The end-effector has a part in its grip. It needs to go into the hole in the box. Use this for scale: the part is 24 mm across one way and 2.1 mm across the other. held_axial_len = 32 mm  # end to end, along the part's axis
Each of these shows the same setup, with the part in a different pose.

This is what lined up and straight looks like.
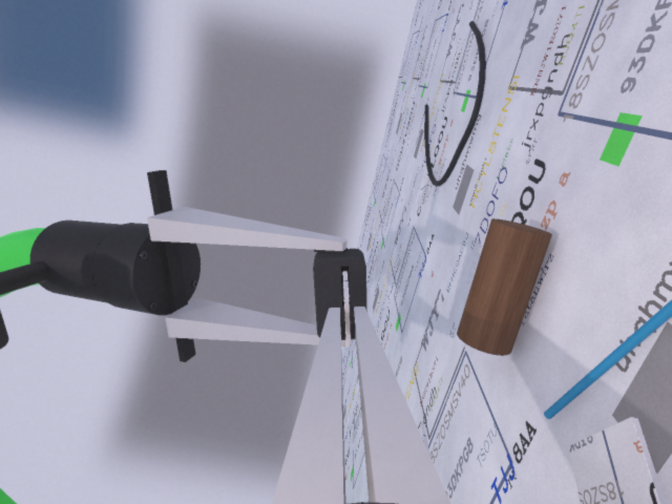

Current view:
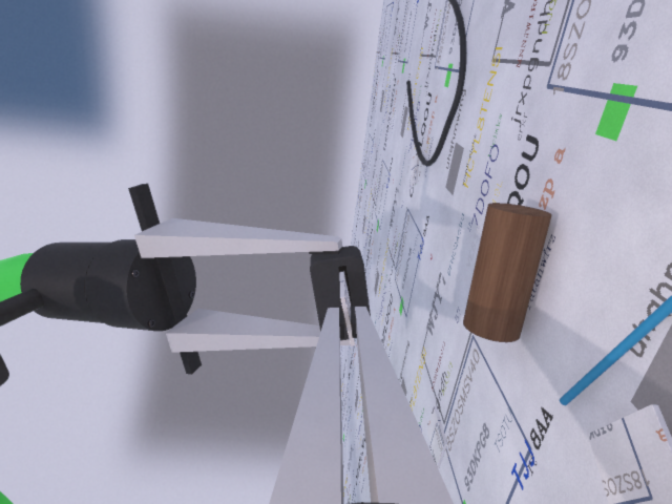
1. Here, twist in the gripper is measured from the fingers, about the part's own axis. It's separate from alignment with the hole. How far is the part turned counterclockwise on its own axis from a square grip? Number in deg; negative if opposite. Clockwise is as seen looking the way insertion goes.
+8.8
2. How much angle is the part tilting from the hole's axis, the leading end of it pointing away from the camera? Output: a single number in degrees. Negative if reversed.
+2.8
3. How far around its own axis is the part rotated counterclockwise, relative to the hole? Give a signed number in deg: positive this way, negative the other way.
+3.2
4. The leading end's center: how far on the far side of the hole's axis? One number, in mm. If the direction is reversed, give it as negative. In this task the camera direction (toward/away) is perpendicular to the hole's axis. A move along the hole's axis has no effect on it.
+2.1
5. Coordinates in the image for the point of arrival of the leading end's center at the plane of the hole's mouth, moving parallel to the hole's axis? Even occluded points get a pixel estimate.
x=346, y=292

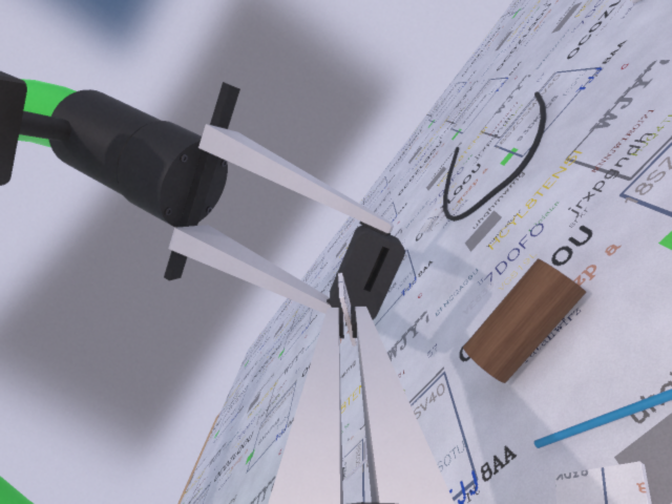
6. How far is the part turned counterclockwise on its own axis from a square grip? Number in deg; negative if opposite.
+11.4
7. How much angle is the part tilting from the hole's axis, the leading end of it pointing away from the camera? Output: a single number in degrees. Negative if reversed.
0.0
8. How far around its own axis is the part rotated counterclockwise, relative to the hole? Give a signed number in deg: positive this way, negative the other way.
+35.5
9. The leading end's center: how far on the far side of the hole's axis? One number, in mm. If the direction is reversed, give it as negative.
+6.3
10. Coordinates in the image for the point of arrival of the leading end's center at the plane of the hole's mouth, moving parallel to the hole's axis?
x=345, y=286

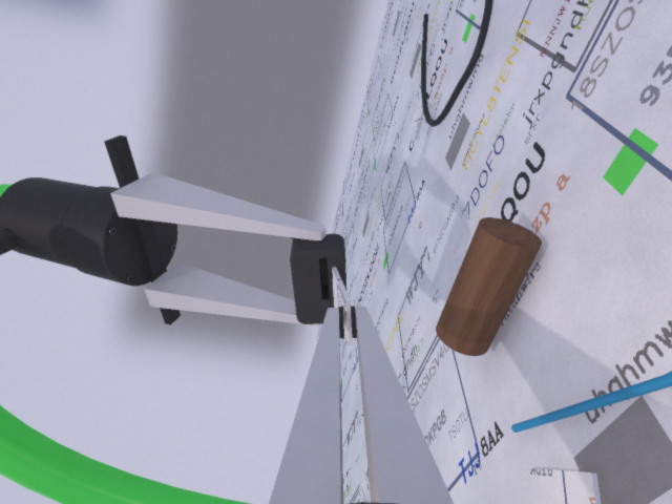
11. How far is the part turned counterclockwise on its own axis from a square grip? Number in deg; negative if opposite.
+0.6
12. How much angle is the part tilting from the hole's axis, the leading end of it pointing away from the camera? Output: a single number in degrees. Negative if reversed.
+6.9
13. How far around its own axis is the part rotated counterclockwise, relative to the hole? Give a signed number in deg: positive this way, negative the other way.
0.0
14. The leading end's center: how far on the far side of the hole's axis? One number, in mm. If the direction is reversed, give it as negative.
+4.0
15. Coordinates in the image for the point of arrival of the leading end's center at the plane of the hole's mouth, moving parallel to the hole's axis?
x=335, y=286

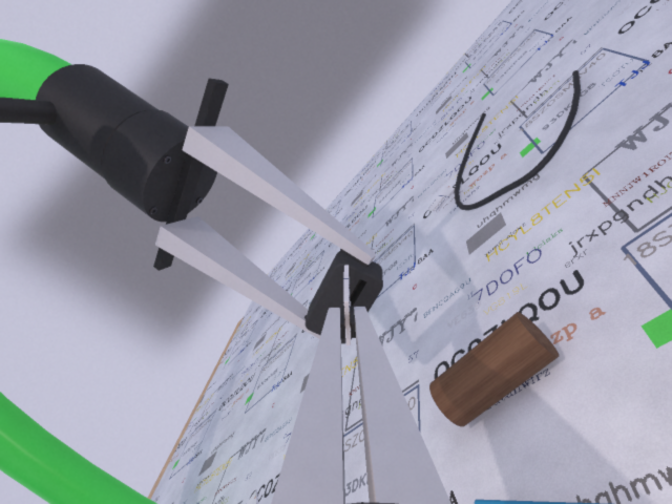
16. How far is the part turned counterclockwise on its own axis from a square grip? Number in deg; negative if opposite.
+0.4
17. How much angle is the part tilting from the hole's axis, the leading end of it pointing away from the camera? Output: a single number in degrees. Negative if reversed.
0.0
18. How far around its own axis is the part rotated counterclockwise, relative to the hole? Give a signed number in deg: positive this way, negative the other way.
+27.5
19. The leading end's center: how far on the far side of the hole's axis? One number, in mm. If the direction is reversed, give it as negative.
-9.8
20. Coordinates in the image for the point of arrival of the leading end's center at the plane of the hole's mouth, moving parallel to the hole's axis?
x=347, y=282

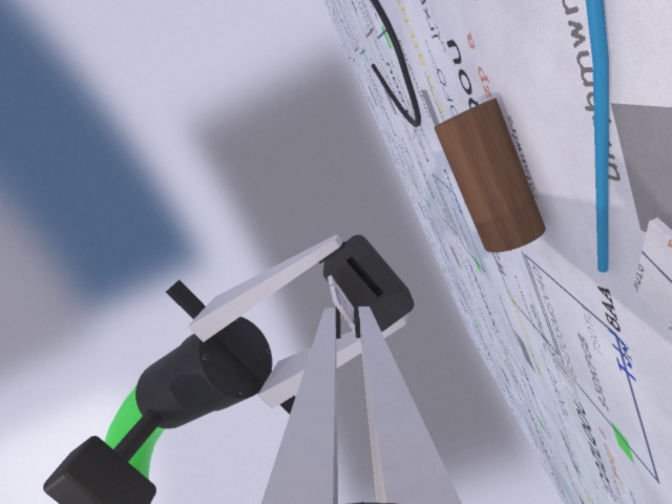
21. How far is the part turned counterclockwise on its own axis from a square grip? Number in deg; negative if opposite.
+29.8
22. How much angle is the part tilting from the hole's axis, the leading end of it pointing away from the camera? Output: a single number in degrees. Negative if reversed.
-0.9
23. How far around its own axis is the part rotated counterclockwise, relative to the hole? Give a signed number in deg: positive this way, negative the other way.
-7.9
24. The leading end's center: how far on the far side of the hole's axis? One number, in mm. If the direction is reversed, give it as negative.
+7.9
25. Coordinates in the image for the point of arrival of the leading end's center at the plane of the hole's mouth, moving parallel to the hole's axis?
x=341, y=293

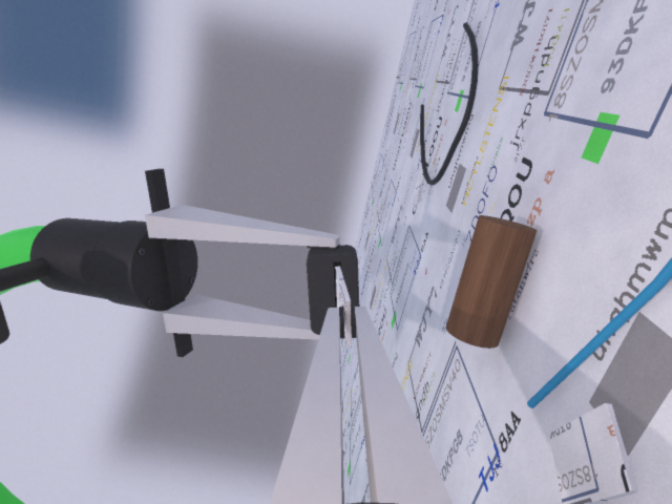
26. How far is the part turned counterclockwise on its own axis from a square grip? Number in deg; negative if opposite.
-0.6
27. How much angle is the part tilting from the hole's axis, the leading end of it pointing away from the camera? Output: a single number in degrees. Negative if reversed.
-8.4
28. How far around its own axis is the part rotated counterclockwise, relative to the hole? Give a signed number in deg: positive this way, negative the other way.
0.0
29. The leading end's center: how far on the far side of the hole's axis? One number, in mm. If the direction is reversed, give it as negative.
-3.4
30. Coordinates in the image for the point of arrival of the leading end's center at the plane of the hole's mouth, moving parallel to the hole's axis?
x=338, y=278

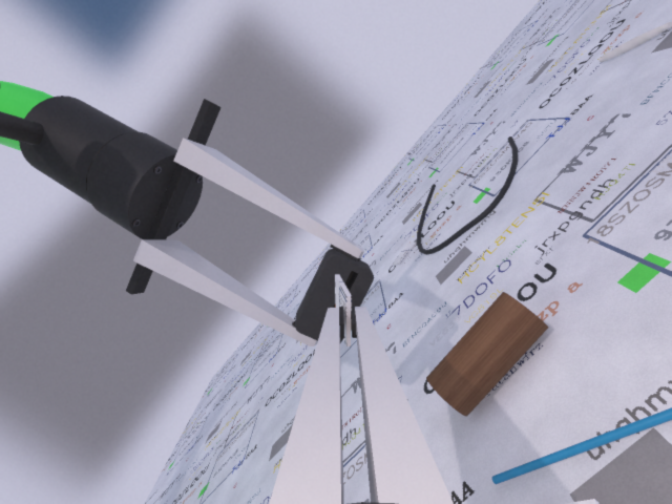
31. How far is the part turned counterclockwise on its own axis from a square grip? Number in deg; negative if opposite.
-2.2
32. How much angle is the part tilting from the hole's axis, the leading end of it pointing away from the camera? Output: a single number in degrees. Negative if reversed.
-2.8
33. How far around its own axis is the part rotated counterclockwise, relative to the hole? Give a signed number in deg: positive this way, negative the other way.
+26.3
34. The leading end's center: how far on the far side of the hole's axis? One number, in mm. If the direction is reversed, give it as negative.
-1.0
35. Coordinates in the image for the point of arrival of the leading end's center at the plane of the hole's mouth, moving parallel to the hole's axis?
x=336, y=293
